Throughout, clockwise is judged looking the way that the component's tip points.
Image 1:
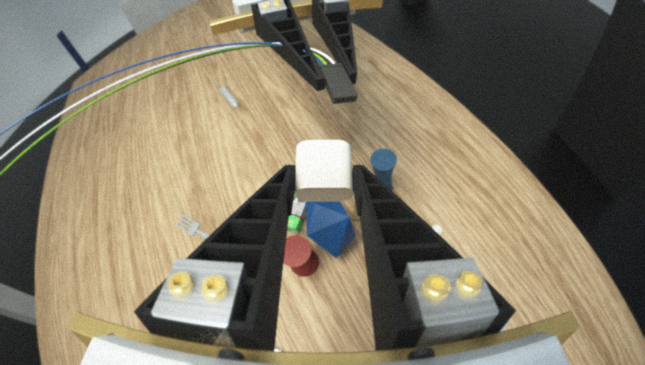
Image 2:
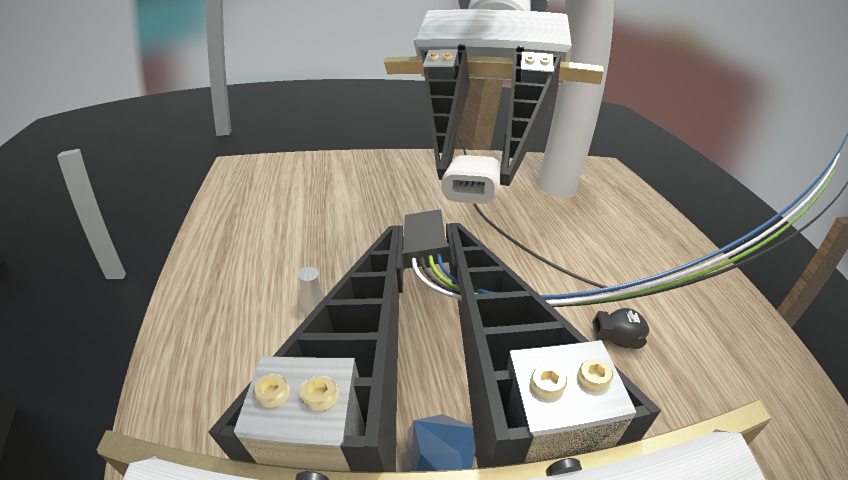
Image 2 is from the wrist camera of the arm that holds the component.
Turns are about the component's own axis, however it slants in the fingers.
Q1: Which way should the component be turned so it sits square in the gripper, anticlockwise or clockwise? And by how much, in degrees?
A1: 7 degrees clockwise
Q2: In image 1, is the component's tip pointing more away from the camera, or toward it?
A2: Toward
